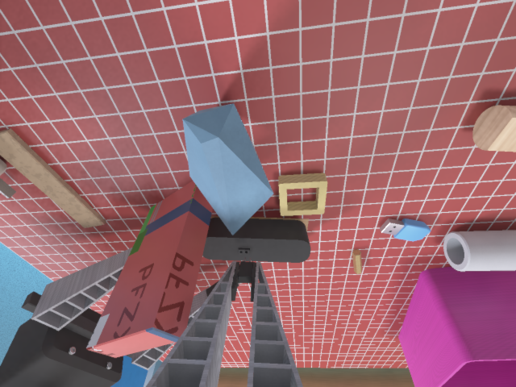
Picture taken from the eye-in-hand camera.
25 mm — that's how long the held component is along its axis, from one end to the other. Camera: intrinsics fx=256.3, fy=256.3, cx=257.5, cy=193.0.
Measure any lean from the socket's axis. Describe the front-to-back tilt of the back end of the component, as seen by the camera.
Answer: Leaning toward the camera

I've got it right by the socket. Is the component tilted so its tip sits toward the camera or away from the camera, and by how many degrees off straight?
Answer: Tip away from the camera, 12°

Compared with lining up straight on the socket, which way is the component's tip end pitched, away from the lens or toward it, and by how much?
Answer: Away from the lens, 12°

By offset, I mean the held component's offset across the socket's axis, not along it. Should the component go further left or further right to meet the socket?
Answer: left

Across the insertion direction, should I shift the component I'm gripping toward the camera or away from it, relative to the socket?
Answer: I should shift it away from the camera.
